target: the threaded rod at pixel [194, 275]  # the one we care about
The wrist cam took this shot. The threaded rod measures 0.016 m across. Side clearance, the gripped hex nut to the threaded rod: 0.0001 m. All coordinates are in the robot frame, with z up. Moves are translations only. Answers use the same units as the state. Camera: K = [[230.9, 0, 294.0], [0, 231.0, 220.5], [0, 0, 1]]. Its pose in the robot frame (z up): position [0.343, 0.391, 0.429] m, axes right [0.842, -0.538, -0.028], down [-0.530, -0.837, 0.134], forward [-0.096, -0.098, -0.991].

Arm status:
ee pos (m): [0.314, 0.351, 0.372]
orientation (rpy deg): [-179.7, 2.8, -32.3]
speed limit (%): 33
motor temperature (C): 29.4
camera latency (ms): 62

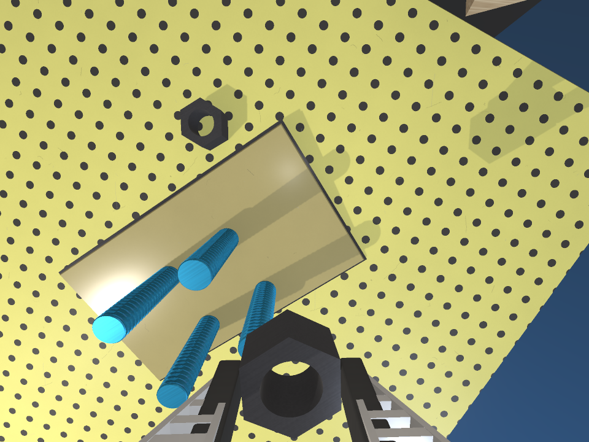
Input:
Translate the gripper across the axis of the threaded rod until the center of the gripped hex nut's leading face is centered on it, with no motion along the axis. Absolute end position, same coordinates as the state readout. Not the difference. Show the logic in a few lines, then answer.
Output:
Now at [0.314, 0.351, 0.372]
Move by [-0.030, 0.031, 0.003]
x: 0.314 - 0.030 = 0.284
y: 0.351 + 0.031 = 0.382
z: 0.372 + 0.003 = 0.375
Answer: [0.284, 0.382, 0.375]
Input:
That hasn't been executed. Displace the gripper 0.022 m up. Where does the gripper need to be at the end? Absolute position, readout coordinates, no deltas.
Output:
[0.314, 0.351, 0.394]
